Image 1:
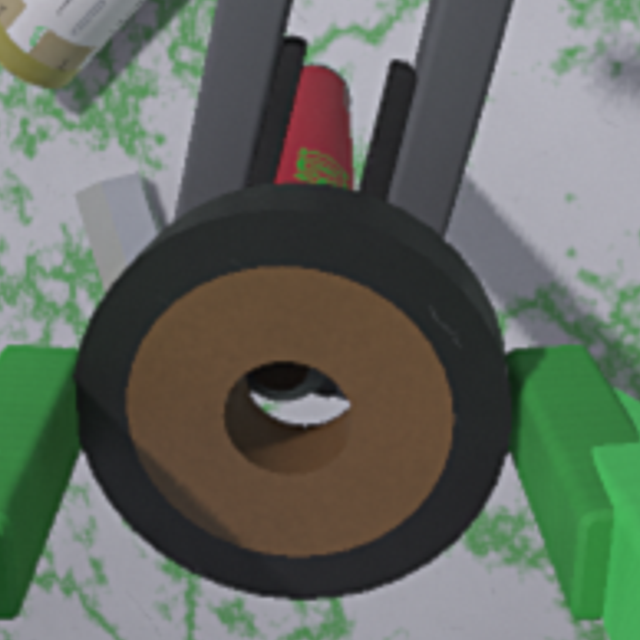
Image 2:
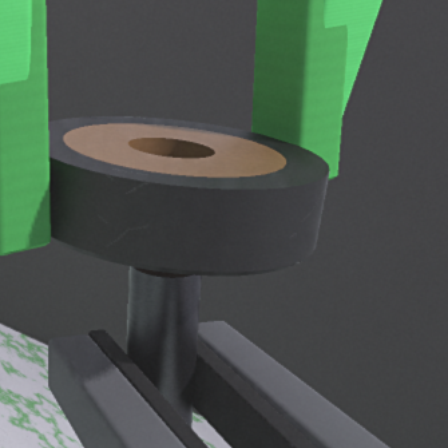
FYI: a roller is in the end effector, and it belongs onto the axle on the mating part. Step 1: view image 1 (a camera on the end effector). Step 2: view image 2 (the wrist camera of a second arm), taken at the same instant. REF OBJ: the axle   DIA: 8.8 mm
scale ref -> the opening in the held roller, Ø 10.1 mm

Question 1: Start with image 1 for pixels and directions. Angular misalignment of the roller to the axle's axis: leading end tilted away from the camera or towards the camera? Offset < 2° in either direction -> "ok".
ok

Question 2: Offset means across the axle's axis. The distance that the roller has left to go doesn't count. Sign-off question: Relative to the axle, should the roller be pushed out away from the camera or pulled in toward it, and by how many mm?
Out away from the camera, 1.4 mm

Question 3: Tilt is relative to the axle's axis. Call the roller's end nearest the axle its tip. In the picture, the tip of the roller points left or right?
right

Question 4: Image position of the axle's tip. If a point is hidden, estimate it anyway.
[280, 366]

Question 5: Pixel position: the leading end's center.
[302, 372]

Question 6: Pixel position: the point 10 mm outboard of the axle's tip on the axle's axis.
[275, 412]

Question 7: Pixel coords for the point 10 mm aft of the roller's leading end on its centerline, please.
[287, 419]

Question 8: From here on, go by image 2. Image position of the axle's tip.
[166, 250]

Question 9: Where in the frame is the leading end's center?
[160, 225]

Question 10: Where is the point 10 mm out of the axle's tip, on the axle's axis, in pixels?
[170, 176]

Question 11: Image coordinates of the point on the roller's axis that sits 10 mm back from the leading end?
[170, 147]

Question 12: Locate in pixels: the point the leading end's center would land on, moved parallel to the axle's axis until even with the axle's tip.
[158, 256]

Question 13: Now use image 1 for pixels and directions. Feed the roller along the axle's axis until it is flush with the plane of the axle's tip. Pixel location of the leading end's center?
[304, 354]

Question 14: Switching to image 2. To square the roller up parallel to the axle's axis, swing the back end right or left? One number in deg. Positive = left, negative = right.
4

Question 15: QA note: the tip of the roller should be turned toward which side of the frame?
Right
